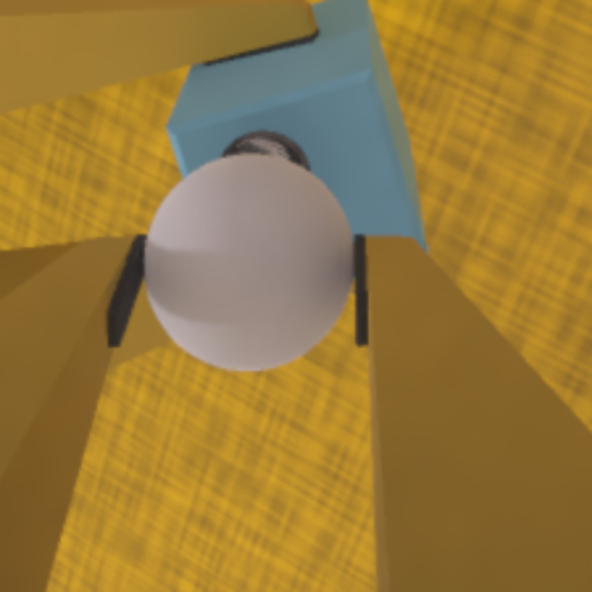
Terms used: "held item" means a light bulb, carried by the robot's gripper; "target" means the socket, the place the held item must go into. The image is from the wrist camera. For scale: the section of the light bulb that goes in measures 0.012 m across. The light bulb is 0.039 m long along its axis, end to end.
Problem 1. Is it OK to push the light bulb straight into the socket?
Yes. It's lined up and straight, so push it straight in.
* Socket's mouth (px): (263, 175)
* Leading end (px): (263, 175)
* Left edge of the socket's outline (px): (217, 168)
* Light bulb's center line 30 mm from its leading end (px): (248, 272)
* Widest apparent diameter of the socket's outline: 94 px
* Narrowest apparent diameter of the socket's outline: 88 px
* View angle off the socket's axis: 22°
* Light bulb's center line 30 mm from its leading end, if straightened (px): (248, 272)
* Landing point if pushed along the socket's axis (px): (263, 175)
